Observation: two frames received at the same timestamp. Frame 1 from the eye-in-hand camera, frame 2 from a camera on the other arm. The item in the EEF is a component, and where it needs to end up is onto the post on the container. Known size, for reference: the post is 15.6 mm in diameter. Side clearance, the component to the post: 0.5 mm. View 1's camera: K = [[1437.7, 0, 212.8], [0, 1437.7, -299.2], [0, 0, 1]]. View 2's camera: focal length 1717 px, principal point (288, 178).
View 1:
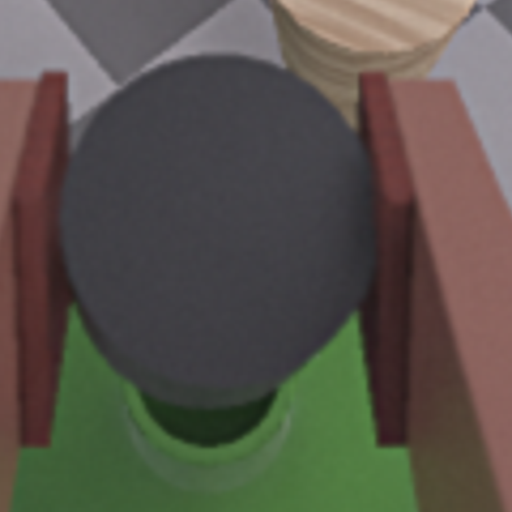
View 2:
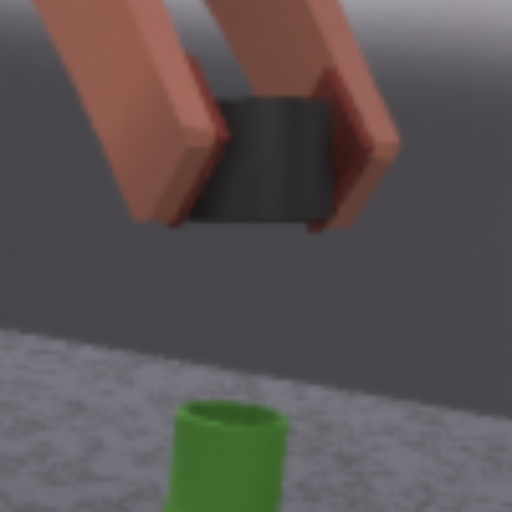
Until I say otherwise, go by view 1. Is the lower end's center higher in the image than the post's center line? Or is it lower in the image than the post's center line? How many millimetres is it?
higher, 1 mm

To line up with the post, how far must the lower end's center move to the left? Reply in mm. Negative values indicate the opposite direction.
0

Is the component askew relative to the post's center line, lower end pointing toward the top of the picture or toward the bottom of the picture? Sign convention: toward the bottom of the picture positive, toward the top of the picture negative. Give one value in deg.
-7

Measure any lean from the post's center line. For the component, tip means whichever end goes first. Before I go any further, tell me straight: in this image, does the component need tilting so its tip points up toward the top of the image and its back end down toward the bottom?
No

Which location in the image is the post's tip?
(208, 366)

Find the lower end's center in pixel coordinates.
(206, 255)

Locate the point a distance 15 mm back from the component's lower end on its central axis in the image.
(219, 215)

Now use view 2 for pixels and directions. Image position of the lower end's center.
(258, 220)

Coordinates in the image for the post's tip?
(233, 413)

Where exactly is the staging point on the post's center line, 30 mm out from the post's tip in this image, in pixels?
(255, 199)

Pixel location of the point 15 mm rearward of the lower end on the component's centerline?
(257, 111)

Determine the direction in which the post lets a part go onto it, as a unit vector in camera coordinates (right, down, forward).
[-0.11, 0.99, 0.09]

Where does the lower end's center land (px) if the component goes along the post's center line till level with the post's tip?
(238, 415)

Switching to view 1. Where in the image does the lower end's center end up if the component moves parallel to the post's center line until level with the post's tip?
(207, 350)
